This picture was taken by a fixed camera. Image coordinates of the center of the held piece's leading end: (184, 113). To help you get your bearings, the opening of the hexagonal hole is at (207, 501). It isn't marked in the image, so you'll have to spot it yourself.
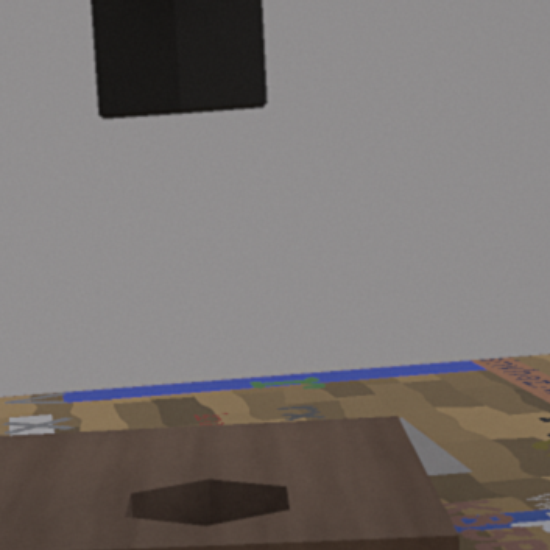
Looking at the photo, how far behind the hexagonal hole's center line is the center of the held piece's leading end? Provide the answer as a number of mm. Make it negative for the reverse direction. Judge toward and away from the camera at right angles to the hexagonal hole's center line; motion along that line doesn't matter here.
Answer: -0.1
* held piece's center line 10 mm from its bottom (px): (179, 40)
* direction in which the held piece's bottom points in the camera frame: [0.07, 0.98, 0.17]
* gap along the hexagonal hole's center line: 55.8 mm
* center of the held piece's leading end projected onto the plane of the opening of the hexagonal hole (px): (207, 501)
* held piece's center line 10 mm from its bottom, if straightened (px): (179, 40)
